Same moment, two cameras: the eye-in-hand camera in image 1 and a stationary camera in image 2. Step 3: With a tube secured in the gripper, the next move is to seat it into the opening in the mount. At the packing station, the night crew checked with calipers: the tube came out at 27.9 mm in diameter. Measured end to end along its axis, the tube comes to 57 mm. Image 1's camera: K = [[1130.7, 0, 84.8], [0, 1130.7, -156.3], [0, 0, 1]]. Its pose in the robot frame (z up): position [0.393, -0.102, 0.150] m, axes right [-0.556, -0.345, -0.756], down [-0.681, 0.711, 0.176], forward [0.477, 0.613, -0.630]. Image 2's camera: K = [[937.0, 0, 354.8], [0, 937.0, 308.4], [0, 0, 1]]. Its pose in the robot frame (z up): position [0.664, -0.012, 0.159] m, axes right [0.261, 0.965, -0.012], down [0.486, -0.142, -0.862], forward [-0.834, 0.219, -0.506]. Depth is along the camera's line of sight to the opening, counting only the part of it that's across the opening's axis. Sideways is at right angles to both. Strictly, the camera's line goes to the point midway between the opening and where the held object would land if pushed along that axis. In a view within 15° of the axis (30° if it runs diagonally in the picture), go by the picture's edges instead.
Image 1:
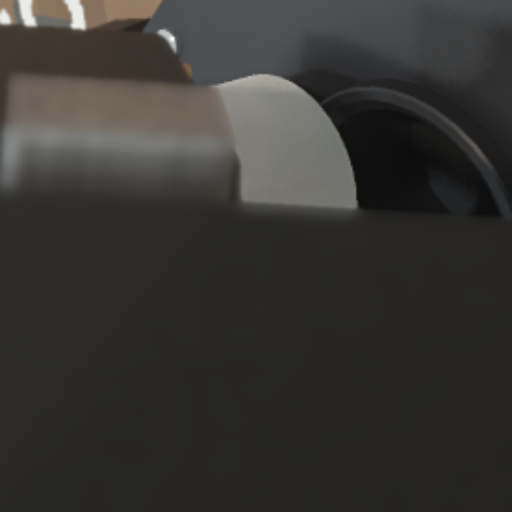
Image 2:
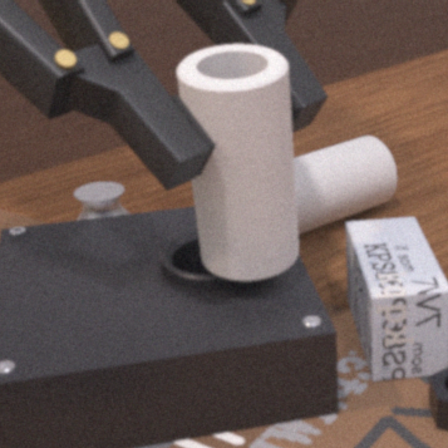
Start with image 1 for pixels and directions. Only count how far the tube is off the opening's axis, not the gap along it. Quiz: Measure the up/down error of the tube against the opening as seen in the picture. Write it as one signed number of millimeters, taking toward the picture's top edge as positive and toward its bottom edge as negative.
+13.0 mm
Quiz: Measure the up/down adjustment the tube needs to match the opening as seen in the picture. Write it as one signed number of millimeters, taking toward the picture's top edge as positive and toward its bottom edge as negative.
-13.0 mm
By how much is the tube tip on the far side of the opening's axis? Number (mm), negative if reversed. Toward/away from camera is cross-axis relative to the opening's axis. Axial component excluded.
10.0
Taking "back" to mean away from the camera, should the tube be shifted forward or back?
forward
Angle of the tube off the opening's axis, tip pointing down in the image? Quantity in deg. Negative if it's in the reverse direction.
7
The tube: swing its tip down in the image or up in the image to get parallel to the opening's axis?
up
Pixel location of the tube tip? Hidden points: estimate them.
(279, 172)
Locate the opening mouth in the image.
(398, 218)
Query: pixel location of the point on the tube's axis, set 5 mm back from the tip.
(254, 181)
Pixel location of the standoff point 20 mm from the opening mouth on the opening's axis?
(304, 280)
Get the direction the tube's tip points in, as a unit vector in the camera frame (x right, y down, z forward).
[0.80, -0.07, 0.59]
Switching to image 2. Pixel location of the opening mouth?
(219, 249)
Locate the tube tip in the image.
(250, 252)
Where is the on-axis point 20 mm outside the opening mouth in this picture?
(213, 188)
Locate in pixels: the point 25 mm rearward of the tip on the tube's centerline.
(243, 175)
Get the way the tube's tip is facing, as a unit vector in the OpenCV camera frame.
[0.01, 0.79, 0.61]
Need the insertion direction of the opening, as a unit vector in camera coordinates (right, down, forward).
[0.01, 0.86, 0.51]
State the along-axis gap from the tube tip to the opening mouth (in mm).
5.3
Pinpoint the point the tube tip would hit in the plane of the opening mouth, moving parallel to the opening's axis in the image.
(251, 268)
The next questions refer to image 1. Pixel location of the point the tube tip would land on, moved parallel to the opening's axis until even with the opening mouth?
(303, 159)
